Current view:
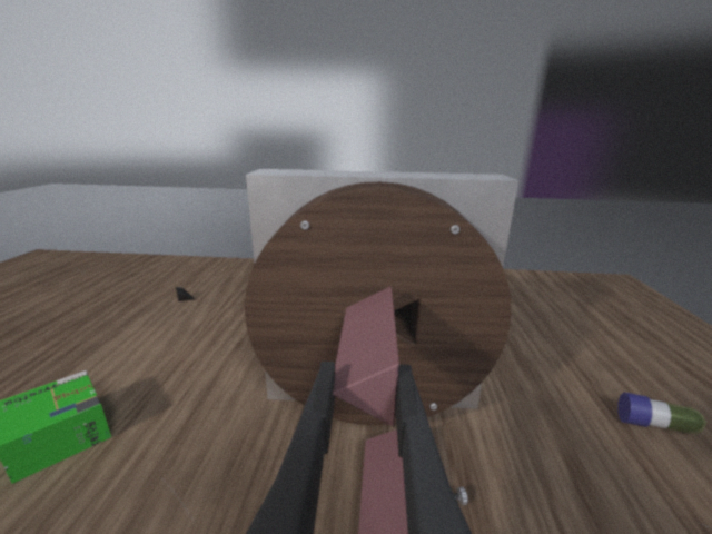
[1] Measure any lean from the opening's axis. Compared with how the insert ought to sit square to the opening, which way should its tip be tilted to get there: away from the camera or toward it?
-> Toward it
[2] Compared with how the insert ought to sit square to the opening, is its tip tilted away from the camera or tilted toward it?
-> Away from the camera
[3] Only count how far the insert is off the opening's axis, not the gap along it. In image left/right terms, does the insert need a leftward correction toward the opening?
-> No
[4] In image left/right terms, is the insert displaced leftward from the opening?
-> Yes
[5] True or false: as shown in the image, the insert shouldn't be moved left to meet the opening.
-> True
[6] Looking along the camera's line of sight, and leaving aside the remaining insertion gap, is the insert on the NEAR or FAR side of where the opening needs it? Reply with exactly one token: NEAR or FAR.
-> NEAR
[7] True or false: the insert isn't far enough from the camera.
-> True
